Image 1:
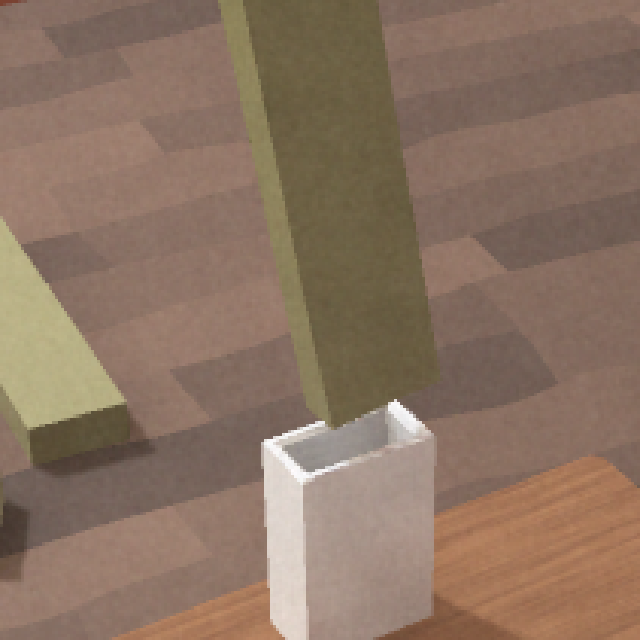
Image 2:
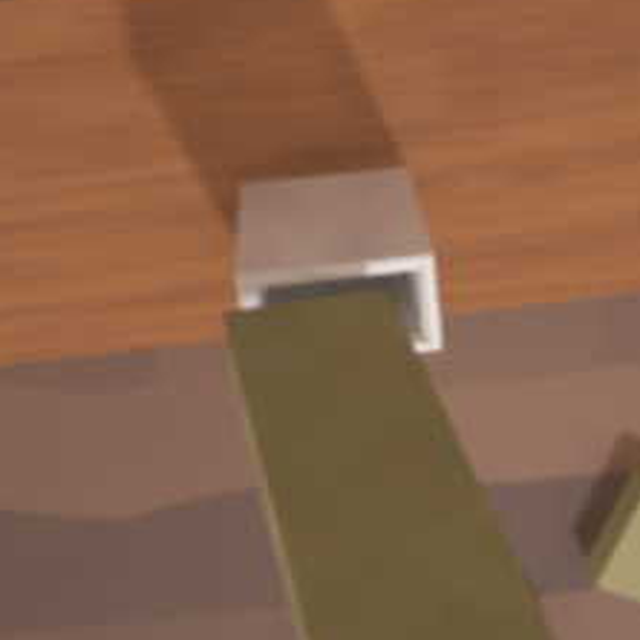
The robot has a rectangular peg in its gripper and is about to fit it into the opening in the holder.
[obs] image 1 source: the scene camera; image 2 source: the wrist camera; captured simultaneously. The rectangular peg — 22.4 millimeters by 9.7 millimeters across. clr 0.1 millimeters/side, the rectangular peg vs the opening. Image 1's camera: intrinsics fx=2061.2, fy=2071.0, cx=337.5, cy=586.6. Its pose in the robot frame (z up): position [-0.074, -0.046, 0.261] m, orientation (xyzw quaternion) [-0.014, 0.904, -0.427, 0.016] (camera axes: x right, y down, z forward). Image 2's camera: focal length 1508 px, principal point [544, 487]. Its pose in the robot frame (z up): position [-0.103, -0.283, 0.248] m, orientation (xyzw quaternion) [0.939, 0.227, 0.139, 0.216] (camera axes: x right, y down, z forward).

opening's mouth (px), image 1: [348, 437]
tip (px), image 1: [373, 393]
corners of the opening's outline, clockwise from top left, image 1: [280, 443], [387, 404], [416, 431], [307, 470]
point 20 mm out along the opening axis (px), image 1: [346, 343]
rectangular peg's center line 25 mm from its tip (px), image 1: [350, 271]
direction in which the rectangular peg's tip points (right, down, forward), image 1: [0.17, 0.77, 0.61]
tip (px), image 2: [308, 332]
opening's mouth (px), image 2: [341, 313]
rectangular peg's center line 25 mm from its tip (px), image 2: [341, 422]
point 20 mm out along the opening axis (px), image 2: [348, 370]
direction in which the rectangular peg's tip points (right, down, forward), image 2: [-0.29, -0.53, 0.80]
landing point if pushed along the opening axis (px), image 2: [306, 309]
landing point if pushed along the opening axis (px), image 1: [374, 432]
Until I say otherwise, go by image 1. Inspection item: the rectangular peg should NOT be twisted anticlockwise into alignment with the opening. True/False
False
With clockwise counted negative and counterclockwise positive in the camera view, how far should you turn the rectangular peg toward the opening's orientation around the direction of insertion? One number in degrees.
+2°
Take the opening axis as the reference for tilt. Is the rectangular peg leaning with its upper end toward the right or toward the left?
Its upper end is leaning toward the left.
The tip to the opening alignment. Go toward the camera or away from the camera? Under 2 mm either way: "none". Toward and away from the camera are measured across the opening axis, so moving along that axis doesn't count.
none
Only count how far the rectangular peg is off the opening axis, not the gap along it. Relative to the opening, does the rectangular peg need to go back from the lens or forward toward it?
Forward toward the lens, 1.4 mm.
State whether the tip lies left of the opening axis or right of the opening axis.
right
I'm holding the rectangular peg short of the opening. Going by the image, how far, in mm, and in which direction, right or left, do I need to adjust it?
4.7 mm, left
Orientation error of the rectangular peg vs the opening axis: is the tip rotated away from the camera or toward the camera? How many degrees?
1° toward
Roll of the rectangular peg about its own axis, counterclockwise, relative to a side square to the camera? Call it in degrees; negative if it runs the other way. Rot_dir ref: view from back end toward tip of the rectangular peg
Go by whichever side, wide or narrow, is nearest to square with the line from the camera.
23
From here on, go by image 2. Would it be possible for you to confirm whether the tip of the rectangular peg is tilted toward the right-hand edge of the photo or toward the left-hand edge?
It is tilted toward the left-hand edge.
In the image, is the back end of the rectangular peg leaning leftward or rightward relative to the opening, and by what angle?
Rightward, 7°
